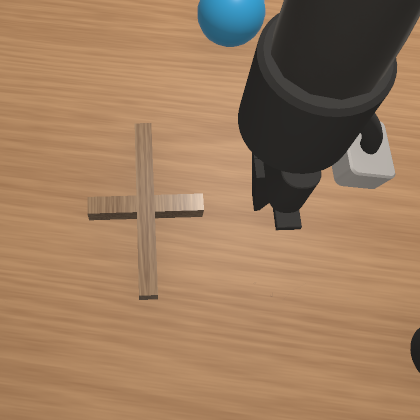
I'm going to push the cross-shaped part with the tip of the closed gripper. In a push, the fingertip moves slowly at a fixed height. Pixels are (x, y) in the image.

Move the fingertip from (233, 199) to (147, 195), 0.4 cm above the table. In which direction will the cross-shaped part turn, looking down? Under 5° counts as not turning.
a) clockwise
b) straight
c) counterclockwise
c
